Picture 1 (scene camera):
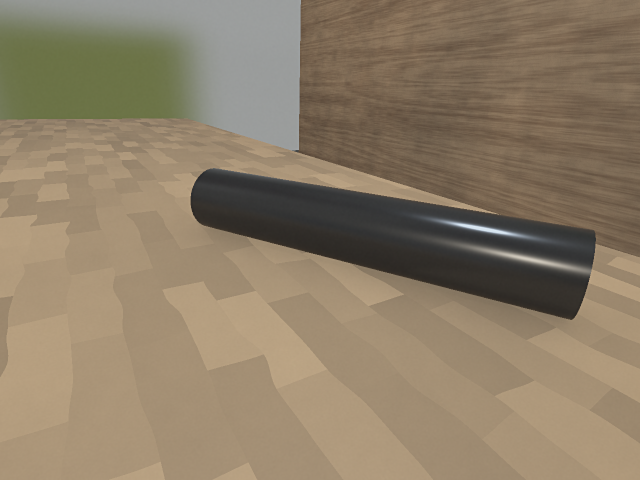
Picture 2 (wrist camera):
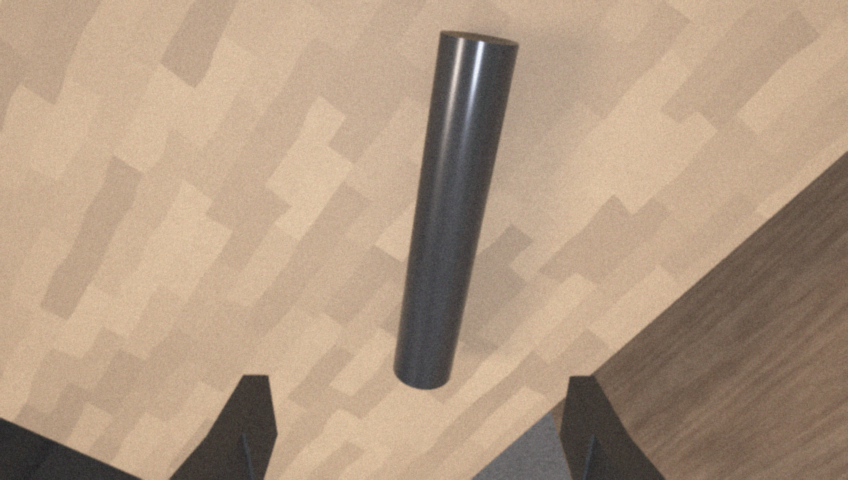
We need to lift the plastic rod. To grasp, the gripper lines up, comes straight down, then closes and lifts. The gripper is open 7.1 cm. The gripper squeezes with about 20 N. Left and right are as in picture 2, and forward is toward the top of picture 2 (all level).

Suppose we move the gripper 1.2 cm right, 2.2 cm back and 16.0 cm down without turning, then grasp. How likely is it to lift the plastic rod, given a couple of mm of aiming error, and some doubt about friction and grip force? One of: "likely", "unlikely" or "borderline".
likely
